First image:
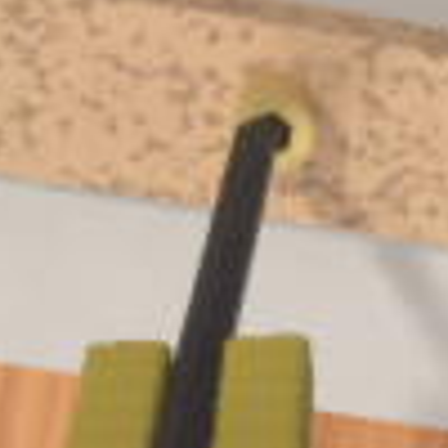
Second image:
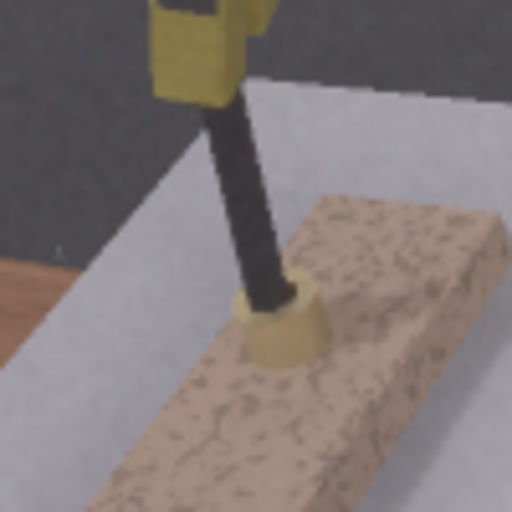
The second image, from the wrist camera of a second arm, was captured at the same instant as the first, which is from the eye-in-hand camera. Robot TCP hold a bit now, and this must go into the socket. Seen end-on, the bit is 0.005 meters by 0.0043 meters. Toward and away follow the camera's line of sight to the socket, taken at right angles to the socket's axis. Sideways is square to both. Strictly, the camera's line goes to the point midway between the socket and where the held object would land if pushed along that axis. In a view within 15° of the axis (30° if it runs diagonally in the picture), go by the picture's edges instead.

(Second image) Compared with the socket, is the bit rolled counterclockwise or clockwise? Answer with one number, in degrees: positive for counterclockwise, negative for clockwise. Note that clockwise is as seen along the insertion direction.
11

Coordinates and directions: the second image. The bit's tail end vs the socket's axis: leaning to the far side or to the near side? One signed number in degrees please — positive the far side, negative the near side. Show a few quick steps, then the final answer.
If it were straight, the bit would be seen about 52° from end-on
It's seen about 48° from end-on
Its tail end leans 52 - 48 = 4° to the near side, so its leading end points to the far side
Final answer: -4

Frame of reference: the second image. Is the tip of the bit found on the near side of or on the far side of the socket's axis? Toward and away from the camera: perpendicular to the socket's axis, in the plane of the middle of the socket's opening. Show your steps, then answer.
The second image: leading end at (268, 300), socket at (274, 295)
The first image: leading end at (257, 134), socket at (269, 134)
Let g be the gap along the axis, d the offset away from the second image's camera, and s the offset to the right in the second image
s ≈ -0.8 mm
In the second image it looks -0.3 mm out along the axis: 0.79 g + 0.61 d = -0.3
In the first image it looks 0.2 mm out along the axis: 0.44 g - 0.62 d + 0.65 s = 0.2
Solving: g = 0.3 mm, d = -0.9 mm
Final answer: Near side
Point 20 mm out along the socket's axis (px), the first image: (248, 225)
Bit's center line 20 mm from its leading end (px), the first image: (230, 245)
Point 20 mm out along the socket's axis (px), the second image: (224, 156)
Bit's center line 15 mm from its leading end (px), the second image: (245, 199)
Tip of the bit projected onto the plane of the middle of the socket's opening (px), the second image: (269, 302)
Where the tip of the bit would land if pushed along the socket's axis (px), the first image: (258, 132)
